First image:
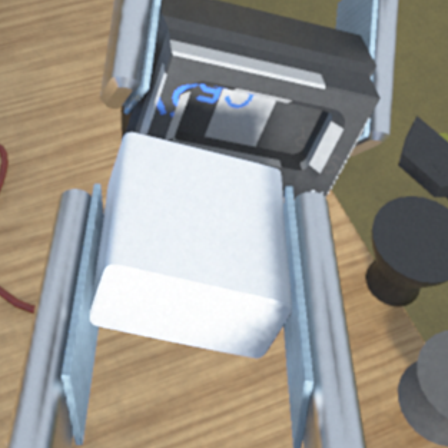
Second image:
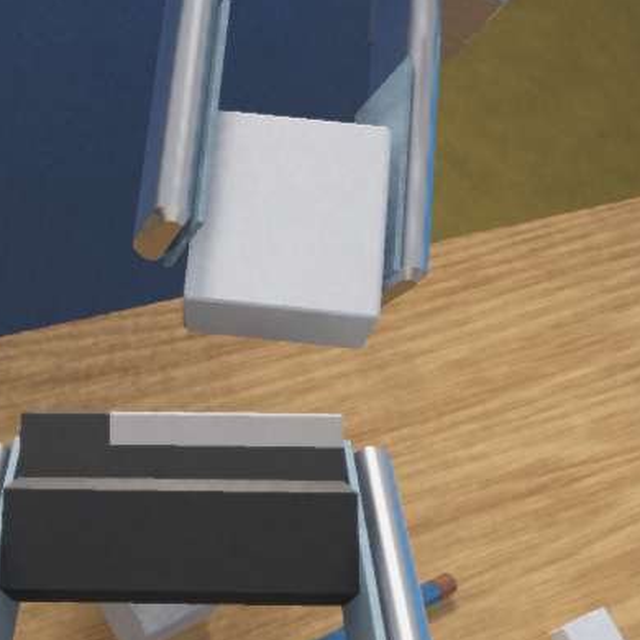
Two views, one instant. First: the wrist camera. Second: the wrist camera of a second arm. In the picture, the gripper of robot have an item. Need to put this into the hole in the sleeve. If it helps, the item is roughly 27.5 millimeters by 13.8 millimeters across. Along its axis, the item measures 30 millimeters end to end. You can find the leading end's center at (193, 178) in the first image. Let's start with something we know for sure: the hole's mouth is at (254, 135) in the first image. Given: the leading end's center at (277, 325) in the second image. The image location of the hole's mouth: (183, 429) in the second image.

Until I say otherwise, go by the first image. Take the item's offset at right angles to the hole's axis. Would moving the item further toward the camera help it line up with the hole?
No

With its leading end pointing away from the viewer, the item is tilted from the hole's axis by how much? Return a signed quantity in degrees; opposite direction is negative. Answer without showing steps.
-1

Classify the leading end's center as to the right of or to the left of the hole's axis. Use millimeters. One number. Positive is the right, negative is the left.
-12.2

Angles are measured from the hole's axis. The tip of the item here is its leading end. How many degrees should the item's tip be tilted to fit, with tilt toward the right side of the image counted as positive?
-7°

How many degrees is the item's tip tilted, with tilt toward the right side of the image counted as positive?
7°

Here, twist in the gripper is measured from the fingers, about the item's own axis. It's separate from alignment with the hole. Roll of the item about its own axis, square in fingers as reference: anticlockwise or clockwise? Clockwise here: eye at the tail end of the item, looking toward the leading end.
Clockwise
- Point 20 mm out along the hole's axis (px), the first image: (271, 205)
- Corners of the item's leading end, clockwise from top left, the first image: (125, 129), (283, 168), (255, 223), (106, 188)
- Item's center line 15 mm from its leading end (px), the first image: (191, 242)
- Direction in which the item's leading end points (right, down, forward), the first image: [0.04, -0.68, 0.74]
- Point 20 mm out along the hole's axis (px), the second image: (185, 293)
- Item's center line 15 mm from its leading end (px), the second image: (285, 230)
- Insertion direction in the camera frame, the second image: [-0.01, 0.99, -0.16]
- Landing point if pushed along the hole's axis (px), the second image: (277, 431)
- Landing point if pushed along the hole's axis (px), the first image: (185, 125)

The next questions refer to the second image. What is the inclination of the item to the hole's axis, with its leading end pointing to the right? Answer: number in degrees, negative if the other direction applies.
-5

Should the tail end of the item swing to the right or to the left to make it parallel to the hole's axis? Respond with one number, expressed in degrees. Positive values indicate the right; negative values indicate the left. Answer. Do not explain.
-5
